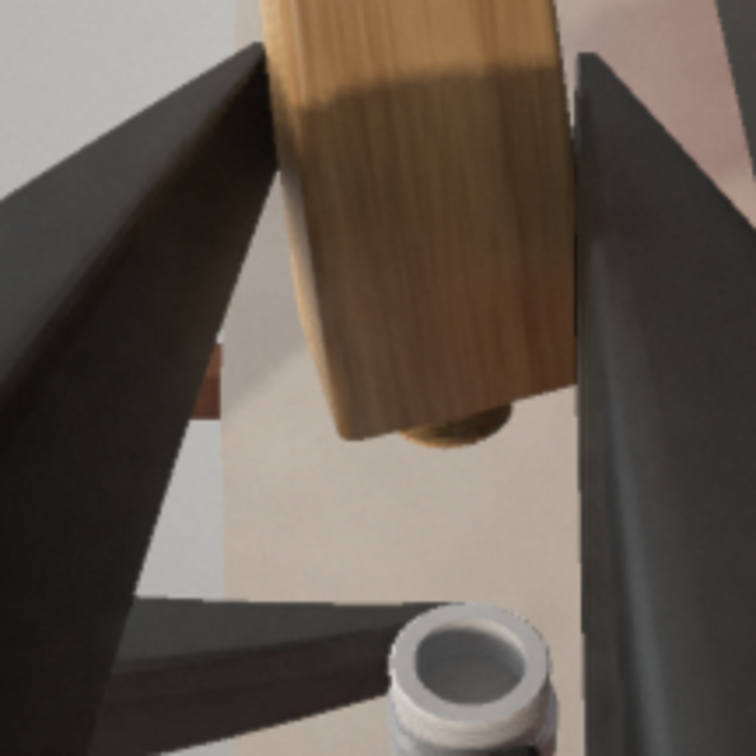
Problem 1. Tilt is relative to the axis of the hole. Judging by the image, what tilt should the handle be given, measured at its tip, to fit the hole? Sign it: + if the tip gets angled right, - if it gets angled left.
-6°
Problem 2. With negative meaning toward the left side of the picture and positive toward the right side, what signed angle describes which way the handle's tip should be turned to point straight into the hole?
-6°
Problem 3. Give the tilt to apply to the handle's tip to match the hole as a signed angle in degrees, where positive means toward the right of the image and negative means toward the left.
-6°
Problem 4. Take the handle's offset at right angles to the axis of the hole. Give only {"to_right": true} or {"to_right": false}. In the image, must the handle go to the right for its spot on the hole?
{"to_right": true}
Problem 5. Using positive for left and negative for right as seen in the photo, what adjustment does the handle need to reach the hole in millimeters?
-1 mm
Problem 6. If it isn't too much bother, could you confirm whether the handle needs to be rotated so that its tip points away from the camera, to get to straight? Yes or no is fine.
Yes
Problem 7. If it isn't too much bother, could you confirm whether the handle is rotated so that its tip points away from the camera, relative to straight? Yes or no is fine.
No
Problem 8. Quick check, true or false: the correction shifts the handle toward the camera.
True
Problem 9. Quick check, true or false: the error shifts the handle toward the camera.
False
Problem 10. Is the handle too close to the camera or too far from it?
Too far
